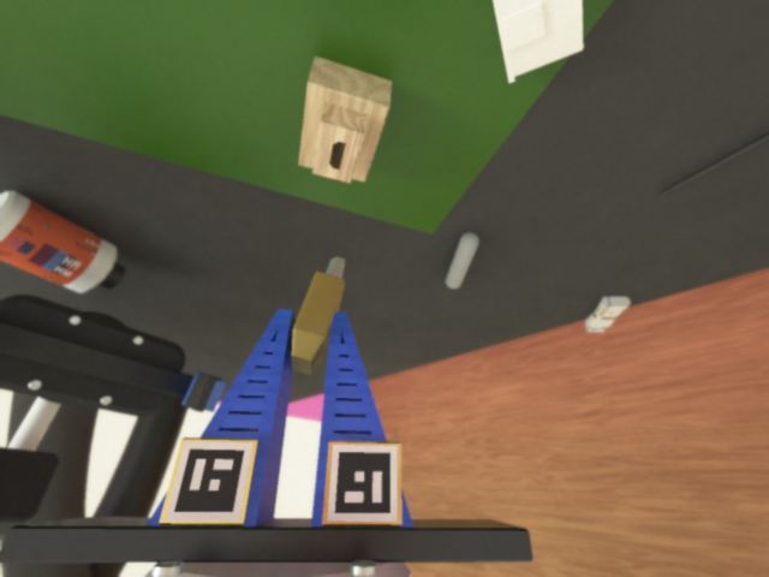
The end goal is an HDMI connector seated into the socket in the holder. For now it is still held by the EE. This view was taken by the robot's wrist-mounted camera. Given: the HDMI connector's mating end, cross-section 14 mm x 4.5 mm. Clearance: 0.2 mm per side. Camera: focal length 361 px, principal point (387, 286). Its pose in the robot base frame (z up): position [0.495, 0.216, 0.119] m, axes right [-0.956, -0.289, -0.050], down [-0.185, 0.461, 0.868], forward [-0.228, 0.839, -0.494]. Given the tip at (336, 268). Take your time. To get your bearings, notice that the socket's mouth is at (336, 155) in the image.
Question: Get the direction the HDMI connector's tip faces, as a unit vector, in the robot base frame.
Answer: [-0.18, 0.01, -0.98]

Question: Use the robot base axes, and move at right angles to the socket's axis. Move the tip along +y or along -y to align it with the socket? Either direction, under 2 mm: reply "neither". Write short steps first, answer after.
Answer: Move right ≈ -6.4 mm, along [-1.00, -0.07, 0.00]
Move farther from the camera ≈ 0.5 mm, along [-0.07, 1.00, 0.00]
y: -6.4 × -0.07 + 0.5 × 1.0 = 0.9 mm
Answer: neither

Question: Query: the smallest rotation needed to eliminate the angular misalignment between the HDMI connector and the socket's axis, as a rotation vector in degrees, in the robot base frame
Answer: [-1, -10, 0]

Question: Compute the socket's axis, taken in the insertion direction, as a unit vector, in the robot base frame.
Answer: [0.00, 0.00, -1.00]

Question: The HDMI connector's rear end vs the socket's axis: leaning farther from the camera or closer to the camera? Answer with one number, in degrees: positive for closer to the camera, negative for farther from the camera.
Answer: 1
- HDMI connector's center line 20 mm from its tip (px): (317, 320)
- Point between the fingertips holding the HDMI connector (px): (314, 319)
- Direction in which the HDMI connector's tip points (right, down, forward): [0.21, -0.82, 0.53]
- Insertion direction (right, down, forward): [0.05, -0.87, 0.49]
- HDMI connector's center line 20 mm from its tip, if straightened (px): (328, 323)
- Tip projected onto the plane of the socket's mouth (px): (352, 158)
